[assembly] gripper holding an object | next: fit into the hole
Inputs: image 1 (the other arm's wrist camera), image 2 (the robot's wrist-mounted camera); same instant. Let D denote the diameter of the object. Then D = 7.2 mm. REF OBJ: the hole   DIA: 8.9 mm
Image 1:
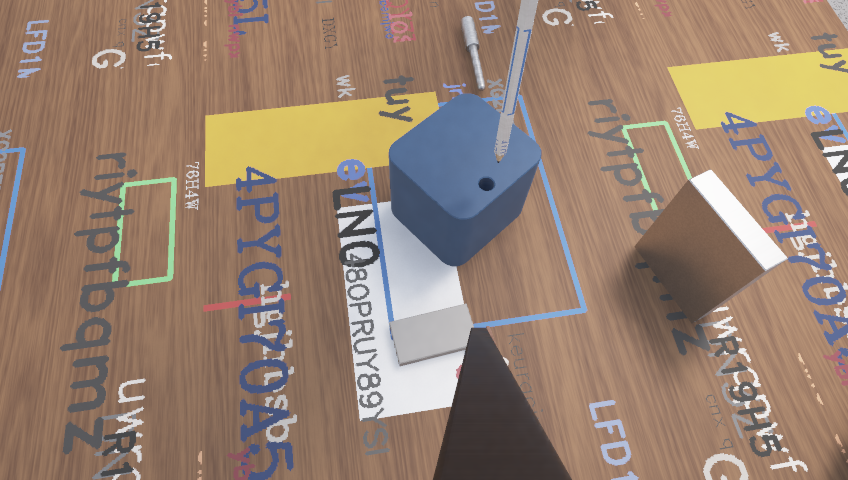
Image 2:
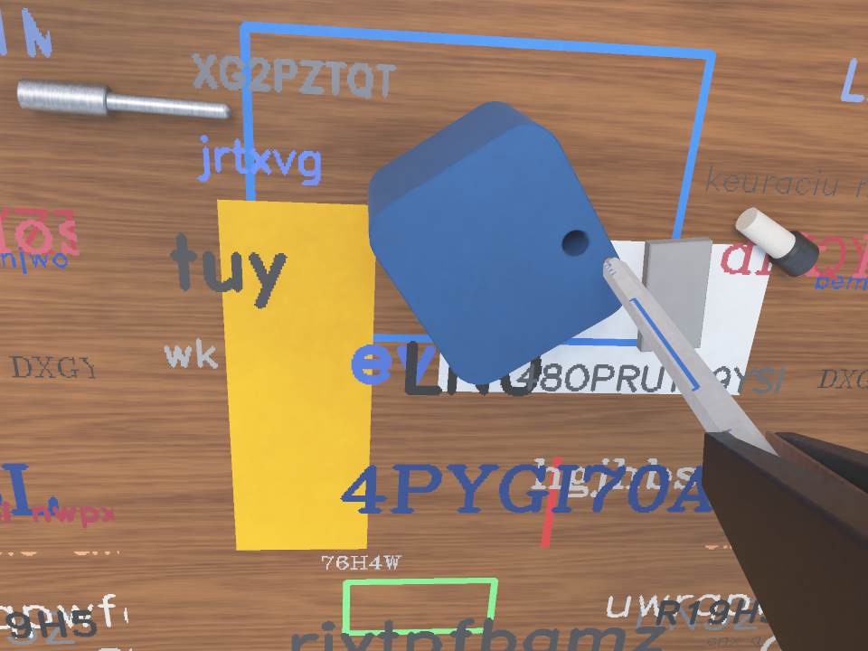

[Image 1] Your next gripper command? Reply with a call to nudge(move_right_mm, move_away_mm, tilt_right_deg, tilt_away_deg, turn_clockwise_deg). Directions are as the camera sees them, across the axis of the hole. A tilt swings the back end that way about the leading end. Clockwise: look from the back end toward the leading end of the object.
nudge(-3.4, 1.2, 2, -4, 0)
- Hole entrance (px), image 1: (486, 183)
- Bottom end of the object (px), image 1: (498, 162)
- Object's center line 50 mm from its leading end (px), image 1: (511, 91)
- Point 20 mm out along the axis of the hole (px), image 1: (491, 163)
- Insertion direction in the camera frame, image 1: [-0.03, 0.45, 0.89]
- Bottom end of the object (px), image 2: (606, 259)
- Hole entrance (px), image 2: (575, 244)
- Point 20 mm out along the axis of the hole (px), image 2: (593, 263)
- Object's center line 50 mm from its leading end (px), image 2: (654, 324)
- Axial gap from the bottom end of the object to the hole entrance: 23.9 mm
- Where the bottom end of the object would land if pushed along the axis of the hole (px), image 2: (584, 236)
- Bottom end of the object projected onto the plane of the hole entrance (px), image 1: (492, 186)
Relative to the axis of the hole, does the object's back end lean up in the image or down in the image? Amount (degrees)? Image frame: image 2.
0°
